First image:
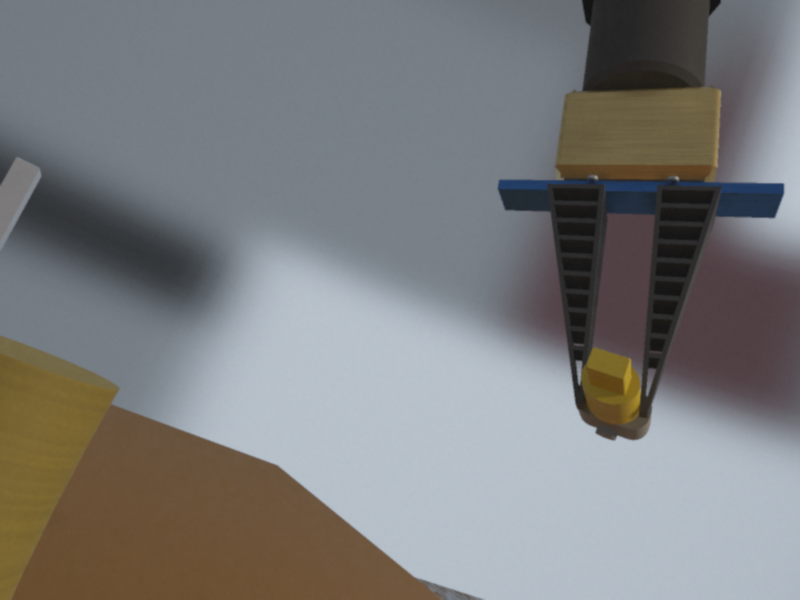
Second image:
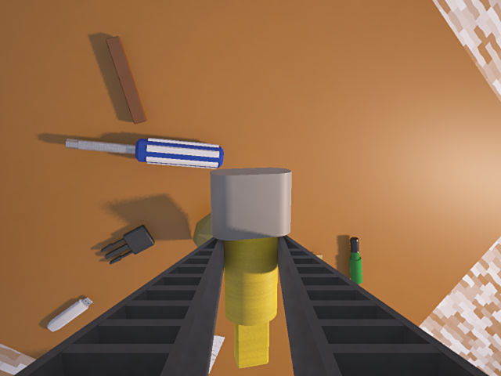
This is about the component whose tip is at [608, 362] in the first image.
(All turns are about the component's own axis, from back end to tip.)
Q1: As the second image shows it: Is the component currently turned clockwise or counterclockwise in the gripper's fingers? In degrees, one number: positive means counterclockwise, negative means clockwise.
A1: +13
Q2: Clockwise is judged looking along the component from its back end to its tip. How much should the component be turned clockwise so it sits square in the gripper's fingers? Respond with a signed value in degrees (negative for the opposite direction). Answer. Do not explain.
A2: +13
